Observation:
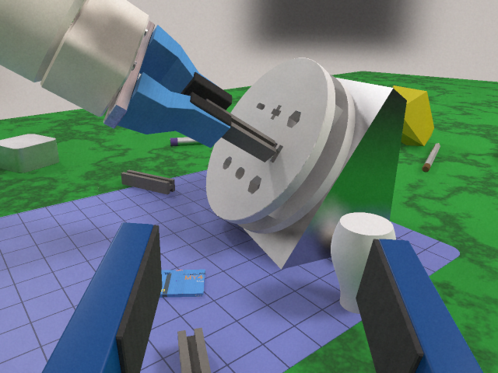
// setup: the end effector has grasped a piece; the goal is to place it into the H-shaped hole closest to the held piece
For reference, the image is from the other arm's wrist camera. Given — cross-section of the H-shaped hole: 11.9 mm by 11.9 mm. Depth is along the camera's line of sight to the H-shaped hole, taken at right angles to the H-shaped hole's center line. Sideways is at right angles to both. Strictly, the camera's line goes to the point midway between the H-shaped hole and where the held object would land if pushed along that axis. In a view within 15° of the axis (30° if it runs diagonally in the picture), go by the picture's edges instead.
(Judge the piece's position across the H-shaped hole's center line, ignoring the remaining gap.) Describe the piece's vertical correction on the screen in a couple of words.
Move it up
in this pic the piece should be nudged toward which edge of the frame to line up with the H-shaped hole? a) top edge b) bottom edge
a
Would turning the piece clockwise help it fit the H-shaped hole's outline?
No.
